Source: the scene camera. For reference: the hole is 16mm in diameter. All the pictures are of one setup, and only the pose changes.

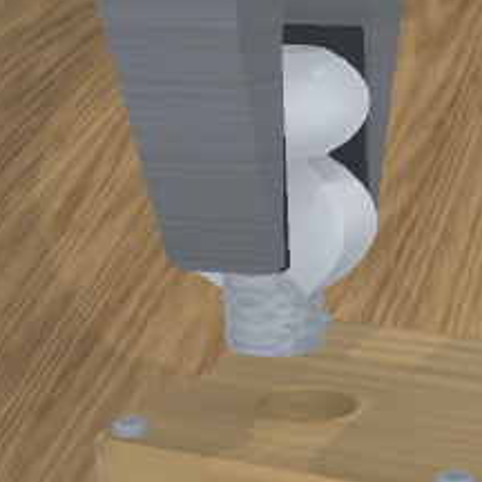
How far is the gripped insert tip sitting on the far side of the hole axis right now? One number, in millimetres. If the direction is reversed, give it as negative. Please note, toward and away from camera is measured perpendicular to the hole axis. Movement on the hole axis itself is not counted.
-0.5
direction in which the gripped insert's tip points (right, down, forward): [0.01, 0.92, 0.40]
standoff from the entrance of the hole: 9.2 mm

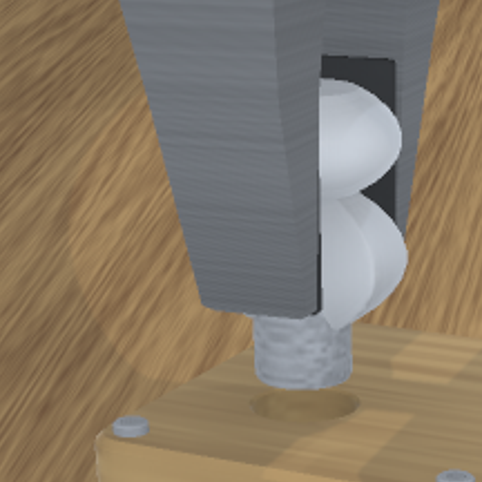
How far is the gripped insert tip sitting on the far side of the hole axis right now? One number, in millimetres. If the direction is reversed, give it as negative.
0.0
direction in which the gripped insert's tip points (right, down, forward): [-0.01, 0.89, 0.45]
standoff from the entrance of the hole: 4.4 mm

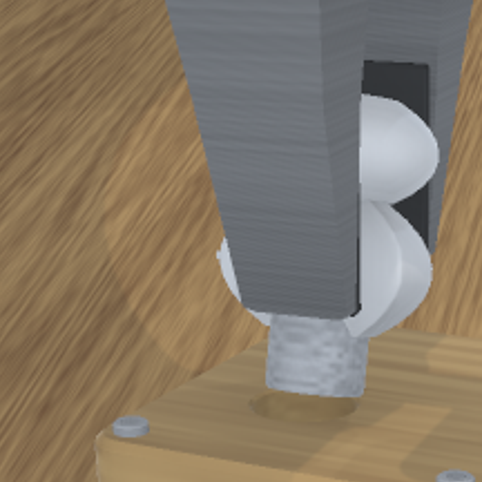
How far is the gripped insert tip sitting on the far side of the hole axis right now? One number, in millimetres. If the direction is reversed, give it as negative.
-6.2
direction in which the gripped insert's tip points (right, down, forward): [-0.10, 0.97, 0.21]
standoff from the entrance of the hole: 4.0 mm

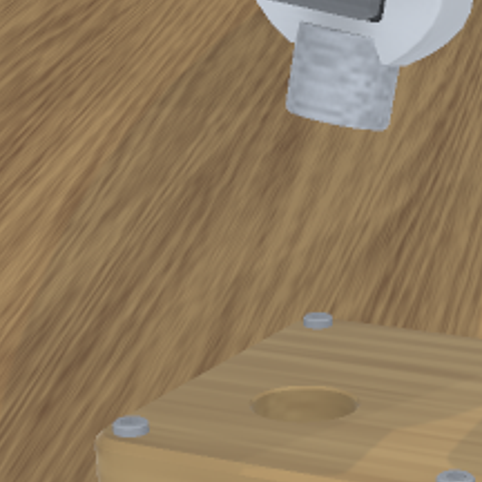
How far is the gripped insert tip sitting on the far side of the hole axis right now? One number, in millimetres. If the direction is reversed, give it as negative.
-2.1
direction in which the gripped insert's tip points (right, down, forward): [-0.19, 0.90, 0.38]
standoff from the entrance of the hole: 41.7 mm

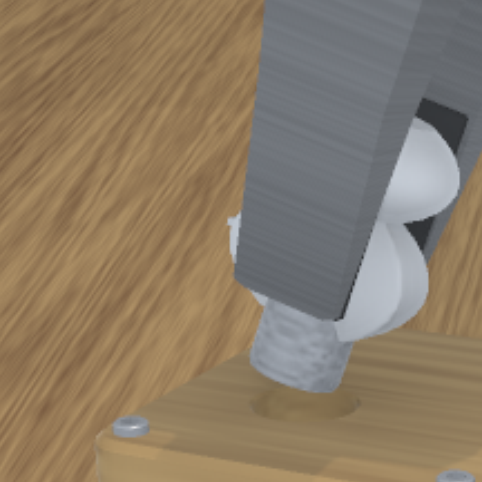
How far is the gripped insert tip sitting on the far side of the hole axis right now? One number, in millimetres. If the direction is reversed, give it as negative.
6.8
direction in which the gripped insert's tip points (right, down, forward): [-0.33, 0.86, 0.38]
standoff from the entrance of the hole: 2.4 mm

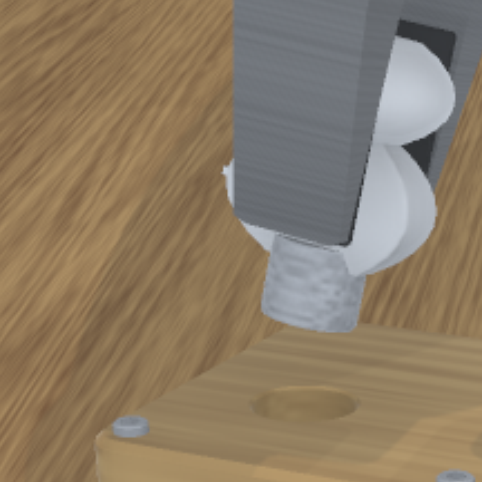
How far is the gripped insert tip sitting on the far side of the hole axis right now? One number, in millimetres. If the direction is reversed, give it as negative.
2.4
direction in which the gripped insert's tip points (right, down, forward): [-0.21, 0.91, 0.36]
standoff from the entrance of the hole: 12.2 mm

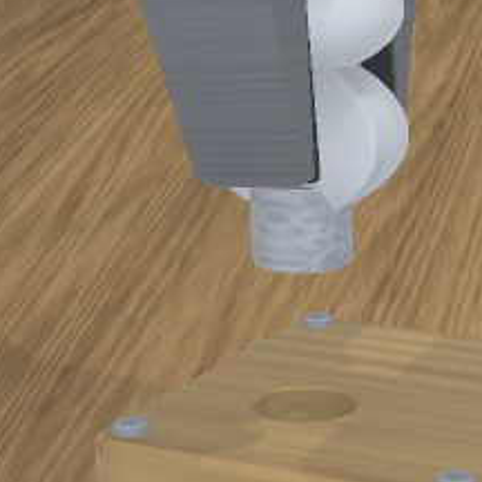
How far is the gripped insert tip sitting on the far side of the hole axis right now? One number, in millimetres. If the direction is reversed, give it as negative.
-0.1
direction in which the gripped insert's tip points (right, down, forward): [-0.01, 0.89, 0.45]
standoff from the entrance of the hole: 21.6 mm
